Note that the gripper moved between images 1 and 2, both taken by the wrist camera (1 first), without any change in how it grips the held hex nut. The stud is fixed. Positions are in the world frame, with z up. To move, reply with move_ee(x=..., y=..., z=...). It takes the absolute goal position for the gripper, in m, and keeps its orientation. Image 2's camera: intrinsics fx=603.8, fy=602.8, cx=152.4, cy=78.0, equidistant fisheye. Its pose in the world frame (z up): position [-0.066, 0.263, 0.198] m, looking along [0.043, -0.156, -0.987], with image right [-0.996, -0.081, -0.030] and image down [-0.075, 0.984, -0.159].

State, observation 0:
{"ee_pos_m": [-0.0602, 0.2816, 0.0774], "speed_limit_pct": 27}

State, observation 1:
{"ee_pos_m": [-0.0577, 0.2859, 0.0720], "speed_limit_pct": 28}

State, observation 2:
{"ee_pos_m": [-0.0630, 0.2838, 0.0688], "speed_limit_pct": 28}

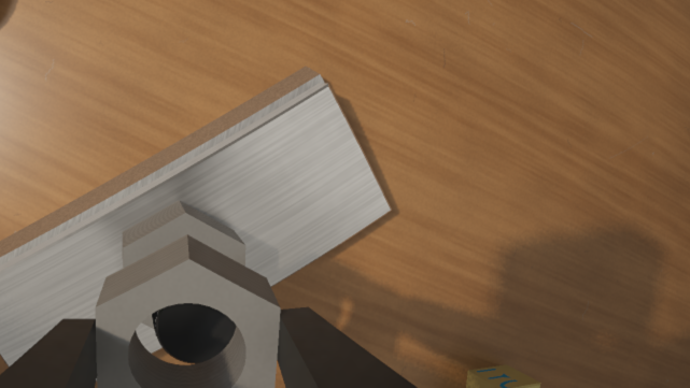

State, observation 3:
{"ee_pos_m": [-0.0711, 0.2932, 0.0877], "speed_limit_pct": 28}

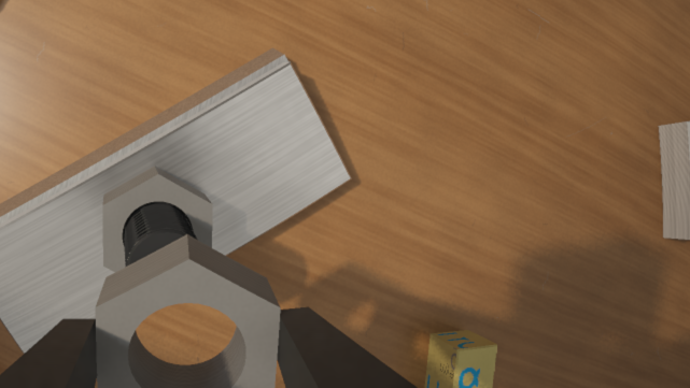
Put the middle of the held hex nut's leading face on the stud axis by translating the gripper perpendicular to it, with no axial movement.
move_ee(x=-0.0692, y=0.2904, z=0.0883)
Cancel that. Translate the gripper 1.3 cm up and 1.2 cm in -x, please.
move_ee(x=-0.0831, y=0.2932, z=0.1007)
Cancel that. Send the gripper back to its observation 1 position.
move_ee(x=-0.0577, y=0.2859, z=0.0720)
